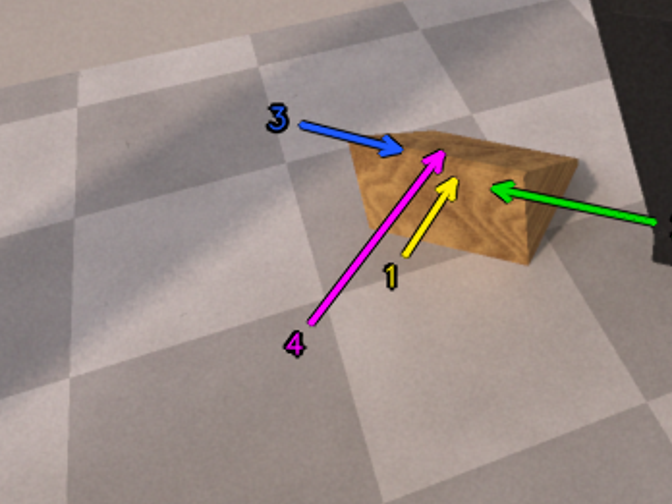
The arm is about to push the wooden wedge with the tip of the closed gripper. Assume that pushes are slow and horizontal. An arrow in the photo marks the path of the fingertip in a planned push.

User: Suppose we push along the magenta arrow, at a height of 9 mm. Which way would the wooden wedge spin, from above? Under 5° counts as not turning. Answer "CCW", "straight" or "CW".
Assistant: CW
